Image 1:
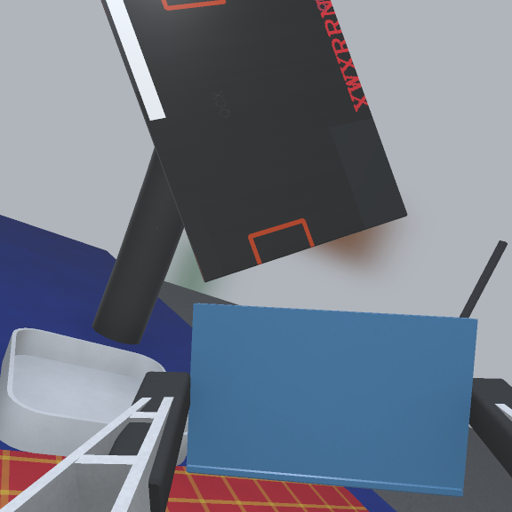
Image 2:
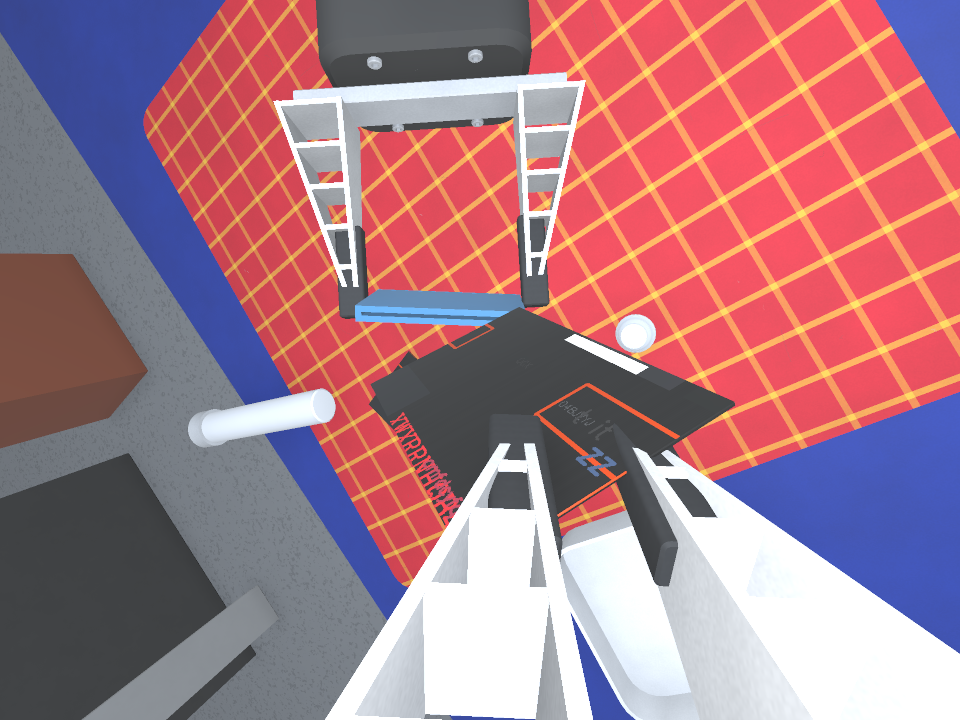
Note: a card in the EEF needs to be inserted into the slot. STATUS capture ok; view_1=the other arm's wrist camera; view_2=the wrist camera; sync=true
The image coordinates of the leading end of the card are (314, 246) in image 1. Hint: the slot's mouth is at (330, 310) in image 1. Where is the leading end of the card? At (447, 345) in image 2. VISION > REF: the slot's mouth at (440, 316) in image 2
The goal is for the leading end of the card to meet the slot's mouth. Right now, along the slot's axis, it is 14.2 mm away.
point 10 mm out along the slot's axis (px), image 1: (333, 264)
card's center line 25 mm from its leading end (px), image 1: (276, 143)
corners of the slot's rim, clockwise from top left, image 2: (364, 311), (516, 317), (516, 321), (364, 315)
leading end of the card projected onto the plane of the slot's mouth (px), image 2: (451, 334)
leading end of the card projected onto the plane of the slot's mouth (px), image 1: (310, 308)
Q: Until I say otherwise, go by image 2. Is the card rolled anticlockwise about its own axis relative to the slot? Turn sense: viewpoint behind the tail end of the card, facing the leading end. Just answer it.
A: yes
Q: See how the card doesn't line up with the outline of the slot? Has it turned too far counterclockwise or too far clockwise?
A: counterclockwise
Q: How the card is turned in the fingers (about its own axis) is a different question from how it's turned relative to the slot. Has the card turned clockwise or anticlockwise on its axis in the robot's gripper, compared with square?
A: anticlockwise
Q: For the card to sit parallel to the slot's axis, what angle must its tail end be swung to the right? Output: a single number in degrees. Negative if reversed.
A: -23
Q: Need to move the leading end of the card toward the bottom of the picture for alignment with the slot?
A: no
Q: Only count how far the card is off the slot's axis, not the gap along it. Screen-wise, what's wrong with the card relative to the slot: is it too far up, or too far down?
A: It's too far down on the screen.
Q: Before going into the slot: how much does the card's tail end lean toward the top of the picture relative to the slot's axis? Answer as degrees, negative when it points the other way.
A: -1
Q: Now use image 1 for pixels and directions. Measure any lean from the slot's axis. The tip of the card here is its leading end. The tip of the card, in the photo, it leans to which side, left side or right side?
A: right
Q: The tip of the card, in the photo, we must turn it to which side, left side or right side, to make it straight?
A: left
